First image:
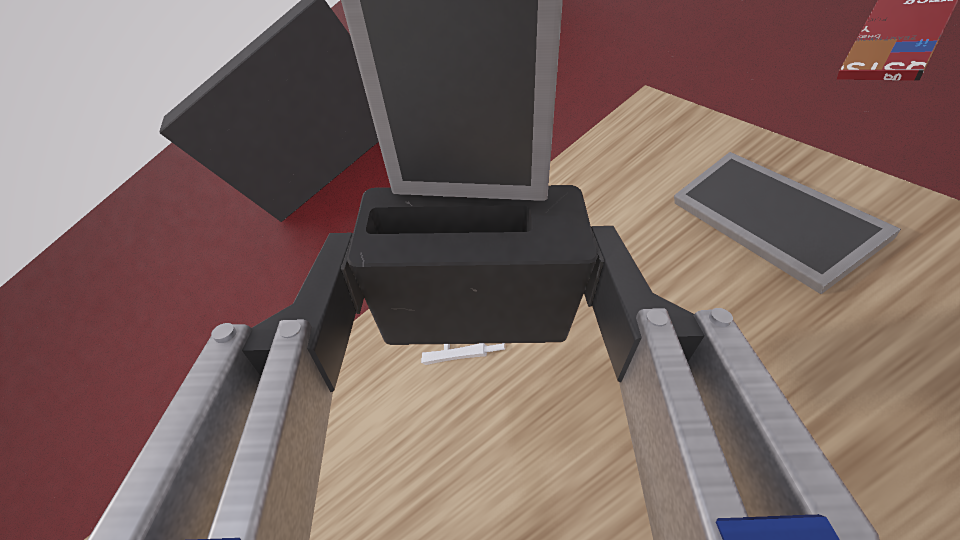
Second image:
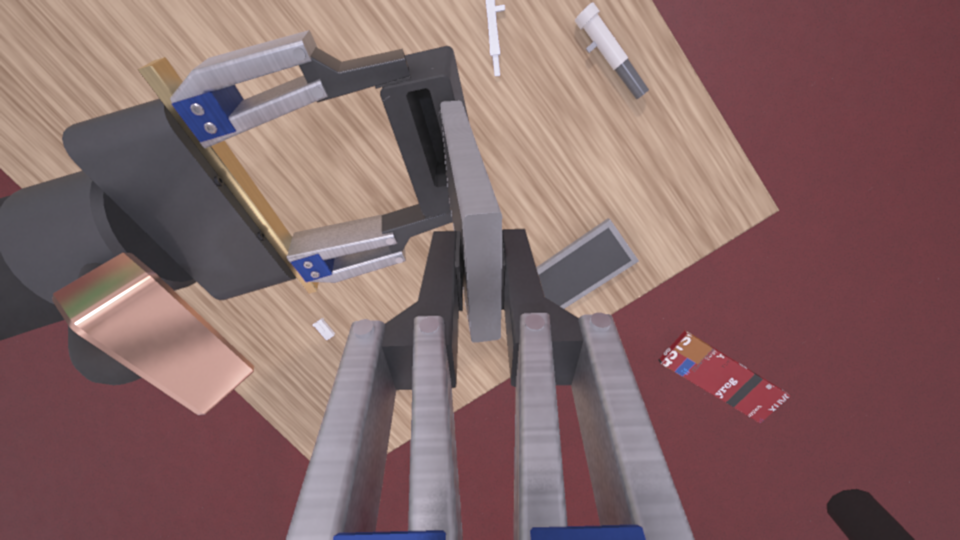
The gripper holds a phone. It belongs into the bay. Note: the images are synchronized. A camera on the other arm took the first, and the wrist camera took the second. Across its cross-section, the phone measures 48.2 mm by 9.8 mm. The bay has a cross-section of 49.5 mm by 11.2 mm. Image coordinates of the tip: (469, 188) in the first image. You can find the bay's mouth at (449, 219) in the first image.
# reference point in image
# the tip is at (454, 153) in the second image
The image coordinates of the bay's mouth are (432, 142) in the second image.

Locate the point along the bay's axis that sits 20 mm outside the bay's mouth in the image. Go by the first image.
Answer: (444, 165)

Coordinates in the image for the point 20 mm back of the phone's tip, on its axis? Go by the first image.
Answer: (463, 126)

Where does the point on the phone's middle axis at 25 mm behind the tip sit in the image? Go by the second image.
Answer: (459, 175)

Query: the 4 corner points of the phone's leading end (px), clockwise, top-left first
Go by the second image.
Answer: (440, 101), (462, 100), (467, 196), (448, 198)

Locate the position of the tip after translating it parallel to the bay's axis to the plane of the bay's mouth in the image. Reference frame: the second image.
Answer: (455, 150)

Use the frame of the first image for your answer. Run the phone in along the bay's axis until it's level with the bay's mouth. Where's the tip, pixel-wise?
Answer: (469, 196)

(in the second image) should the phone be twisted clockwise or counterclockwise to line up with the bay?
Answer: counterclockwise

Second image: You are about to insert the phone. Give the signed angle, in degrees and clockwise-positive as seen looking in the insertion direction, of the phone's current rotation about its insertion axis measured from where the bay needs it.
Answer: +10°

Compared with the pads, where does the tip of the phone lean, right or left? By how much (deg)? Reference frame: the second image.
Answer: 7° left

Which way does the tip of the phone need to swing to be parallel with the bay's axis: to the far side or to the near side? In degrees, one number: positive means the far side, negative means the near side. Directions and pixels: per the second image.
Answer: -5

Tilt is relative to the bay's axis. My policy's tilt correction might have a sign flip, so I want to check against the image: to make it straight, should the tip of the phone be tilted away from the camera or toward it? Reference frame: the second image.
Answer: The tip should be tilted toward the camera.

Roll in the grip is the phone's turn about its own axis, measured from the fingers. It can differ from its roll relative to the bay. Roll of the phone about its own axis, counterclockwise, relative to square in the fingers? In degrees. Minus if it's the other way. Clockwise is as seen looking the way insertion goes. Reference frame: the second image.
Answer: 0

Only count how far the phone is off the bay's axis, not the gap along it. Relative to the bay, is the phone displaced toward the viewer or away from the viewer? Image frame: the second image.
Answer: Away from the viewer

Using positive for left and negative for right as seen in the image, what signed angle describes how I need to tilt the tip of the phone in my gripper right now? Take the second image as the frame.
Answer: -6°

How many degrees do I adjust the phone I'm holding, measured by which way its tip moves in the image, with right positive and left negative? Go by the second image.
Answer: 6°
